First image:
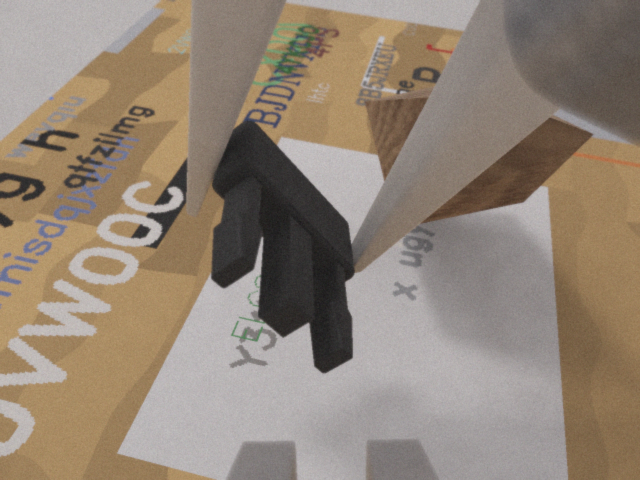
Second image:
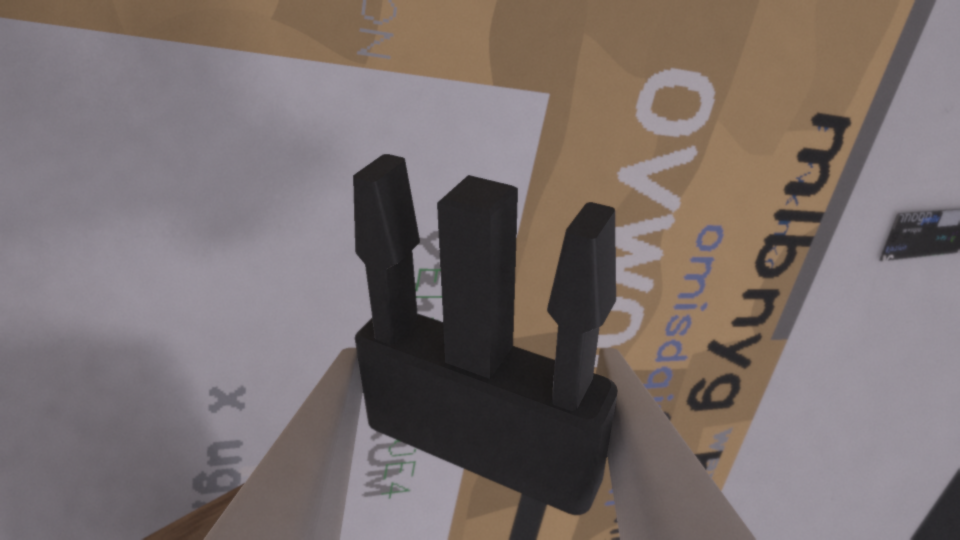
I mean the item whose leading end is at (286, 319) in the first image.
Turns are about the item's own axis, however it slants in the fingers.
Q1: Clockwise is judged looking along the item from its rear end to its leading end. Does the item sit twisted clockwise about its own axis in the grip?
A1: No
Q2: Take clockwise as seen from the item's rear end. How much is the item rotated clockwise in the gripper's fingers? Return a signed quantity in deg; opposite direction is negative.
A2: -27
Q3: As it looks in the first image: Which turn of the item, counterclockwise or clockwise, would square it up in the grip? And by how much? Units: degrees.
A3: 27° counterclockwise
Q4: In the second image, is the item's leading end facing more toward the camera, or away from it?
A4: Toward
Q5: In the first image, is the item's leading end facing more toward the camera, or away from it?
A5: Toward
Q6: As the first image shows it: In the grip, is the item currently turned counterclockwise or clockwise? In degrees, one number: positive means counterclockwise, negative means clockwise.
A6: -27
